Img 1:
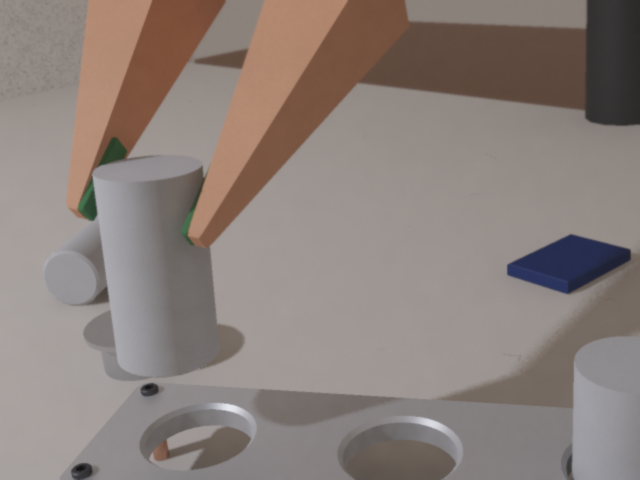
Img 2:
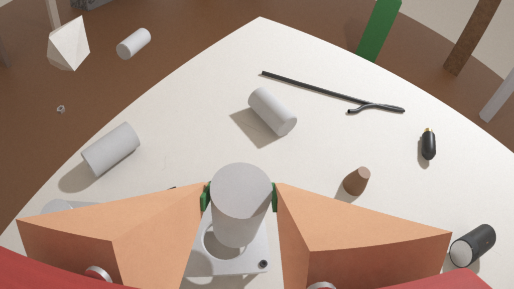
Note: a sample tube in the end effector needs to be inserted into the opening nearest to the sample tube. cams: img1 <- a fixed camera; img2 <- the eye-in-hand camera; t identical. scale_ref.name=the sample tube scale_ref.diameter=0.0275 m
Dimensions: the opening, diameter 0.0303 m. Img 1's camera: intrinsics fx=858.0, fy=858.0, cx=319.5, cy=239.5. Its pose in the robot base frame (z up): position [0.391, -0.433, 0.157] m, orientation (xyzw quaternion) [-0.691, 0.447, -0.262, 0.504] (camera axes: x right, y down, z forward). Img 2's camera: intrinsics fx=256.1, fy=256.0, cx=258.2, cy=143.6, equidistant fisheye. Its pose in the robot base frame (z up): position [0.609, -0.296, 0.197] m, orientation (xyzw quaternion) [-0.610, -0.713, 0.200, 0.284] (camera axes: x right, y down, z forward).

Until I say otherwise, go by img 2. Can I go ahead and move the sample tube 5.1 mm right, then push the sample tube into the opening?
No. That move goes the wrong way. Tilt the sample tube's top 2.9 deg away from the camera, pivoting on its tip. Move the sample tube 5.1 mm left. Then push it straight in.
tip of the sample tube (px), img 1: (169, 356)
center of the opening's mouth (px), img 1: (198, 434)
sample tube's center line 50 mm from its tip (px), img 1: (149, 178)
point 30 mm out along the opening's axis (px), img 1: (182, 339)
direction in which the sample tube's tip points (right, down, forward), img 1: [0.04, 0.95, 0.32]
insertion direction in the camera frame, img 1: [0.09, 0.93, 0.35]
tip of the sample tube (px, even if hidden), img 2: (235, 227)
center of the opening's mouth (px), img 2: (224, 238)
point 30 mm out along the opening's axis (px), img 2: (227, 223)
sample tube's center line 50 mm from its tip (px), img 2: (241, 191)
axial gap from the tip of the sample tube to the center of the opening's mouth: 24.4 mm
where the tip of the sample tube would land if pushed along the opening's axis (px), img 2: (232, 239)
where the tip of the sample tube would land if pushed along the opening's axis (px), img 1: (182, 432)
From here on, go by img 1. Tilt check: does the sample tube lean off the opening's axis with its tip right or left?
left
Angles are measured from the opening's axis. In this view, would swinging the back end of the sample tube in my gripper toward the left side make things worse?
No
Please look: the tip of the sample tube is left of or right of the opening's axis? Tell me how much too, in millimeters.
left, 4.3 mm
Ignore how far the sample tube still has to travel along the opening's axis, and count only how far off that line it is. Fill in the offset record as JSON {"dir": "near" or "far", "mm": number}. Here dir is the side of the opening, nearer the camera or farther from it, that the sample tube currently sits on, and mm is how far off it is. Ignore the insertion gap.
{"dir": "far", "mm": 2.9}
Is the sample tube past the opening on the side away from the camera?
Yes
